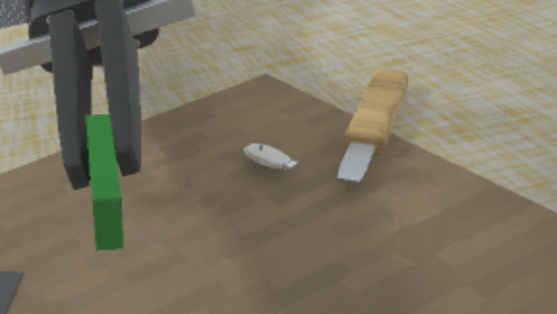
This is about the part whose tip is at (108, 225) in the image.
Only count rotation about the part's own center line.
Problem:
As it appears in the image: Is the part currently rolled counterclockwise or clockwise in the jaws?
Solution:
Clockwise
